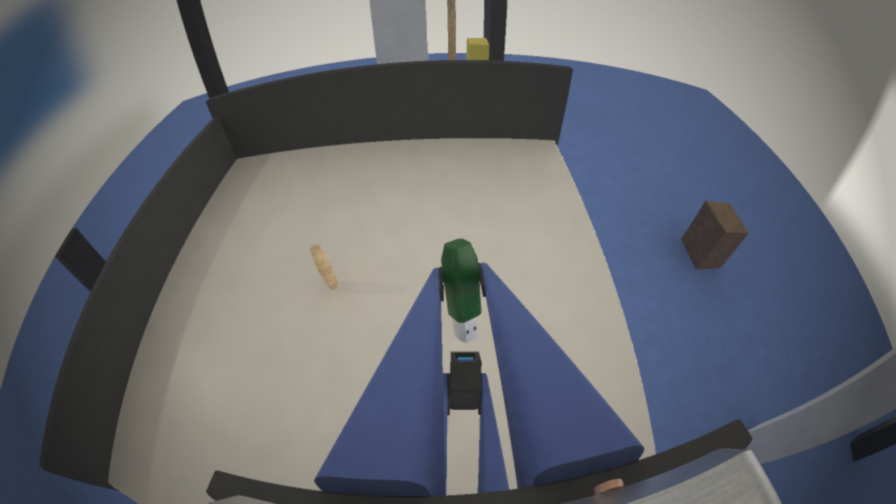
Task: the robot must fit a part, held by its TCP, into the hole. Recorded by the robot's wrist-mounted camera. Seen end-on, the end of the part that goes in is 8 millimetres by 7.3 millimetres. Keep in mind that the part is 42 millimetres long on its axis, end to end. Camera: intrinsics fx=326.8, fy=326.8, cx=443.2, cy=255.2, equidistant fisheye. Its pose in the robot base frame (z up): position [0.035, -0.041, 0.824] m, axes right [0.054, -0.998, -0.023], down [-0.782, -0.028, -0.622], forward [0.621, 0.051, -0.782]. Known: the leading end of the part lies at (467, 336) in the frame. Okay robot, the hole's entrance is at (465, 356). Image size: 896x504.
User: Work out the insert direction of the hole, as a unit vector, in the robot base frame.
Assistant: [-0.71, 0.00, -0.70]
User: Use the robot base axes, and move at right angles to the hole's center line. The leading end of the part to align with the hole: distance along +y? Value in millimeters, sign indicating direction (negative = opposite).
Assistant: 0
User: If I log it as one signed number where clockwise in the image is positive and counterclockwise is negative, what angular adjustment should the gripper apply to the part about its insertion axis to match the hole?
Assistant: 30°
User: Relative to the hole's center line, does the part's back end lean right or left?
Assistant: Left
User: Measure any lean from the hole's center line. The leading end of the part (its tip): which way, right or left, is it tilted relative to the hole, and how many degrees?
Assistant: Right, 6°
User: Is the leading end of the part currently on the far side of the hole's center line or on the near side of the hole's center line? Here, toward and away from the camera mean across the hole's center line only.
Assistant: Far side
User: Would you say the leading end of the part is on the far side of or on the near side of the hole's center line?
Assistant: Far side
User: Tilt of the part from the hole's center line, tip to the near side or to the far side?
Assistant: Far side
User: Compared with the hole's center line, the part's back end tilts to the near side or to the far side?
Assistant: Near side
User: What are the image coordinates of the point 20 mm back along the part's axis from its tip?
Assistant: (463, 296)
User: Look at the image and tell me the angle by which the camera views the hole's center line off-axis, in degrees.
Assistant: 66
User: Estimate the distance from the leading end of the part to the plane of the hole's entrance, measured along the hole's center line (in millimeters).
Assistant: 8
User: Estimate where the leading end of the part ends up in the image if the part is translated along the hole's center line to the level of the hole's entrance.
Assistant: (466, 354)
